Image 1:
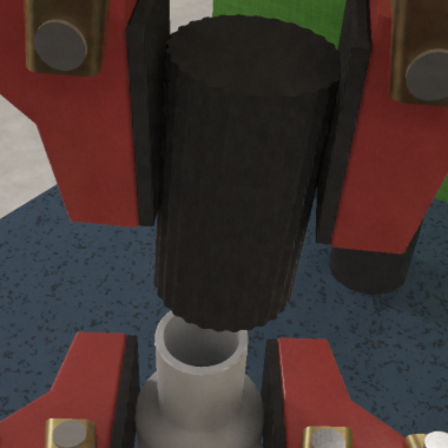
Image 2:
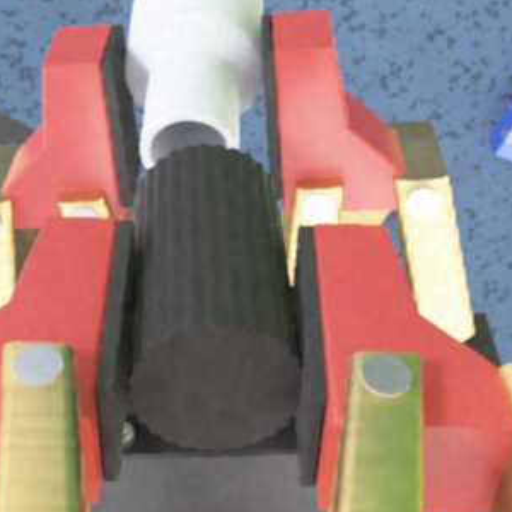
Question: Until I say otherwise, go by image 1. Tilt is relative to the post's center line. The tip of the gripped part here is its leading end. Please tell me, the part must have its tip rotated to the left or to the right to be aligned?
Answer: To the right.

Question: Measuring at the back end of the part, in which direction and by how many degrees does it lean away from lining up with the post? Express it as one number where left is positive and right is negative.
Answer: -4°

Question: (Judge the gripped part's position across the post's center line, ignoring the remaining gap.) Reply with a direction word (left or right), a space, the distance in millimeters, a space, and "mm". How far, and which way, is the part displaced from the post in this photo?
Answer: right 2.6 mm

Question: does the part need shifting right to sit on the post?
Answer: no

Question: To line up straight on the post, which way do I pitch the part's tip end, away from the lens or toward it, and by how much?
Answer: Away from the lens, 4°
